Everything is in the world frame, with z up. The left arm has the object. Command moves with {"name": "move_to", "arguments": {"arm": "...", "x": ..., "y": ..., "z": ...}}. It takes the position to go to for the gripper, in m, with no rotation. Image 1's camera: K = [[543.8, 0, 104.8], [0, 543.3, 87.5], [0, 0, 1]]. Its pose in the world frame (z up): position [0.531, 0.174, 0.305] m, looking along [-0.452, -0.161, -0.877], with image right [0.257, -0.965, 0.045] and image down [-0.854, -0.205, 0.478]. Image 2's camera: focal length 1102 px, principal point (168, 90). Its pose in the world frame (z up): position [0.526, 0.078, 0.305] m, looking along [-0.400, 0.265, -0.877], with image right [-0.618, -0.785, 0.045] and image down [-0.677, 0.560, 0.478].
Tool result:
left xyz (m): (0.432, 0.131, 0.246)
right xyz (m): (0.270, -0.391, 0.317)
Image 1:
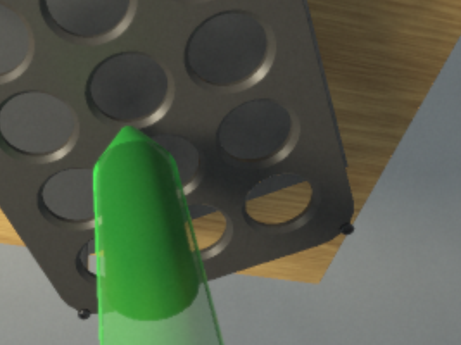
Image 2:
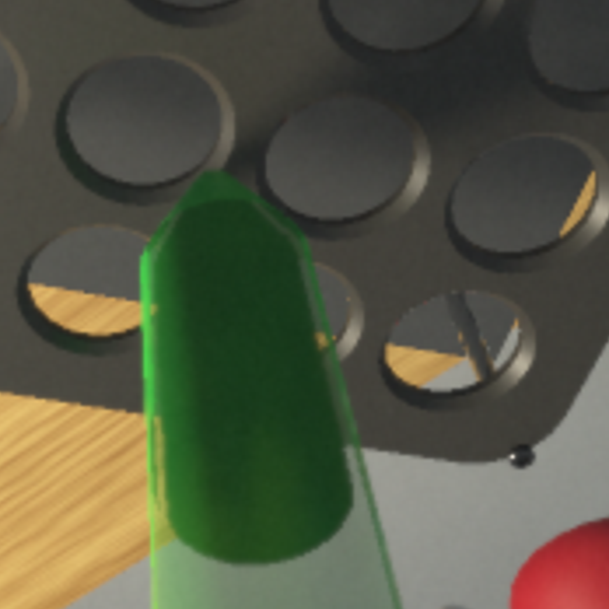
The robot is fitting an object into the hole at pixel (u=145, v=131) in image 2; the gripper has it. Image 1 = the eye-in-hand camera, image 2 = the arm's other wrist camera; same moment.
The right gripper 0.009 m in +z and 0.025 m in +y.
{"name": "move_to", "arguments": {"arm": "right", "x": 0.270, "y": -0.366, "z": 0.326}}
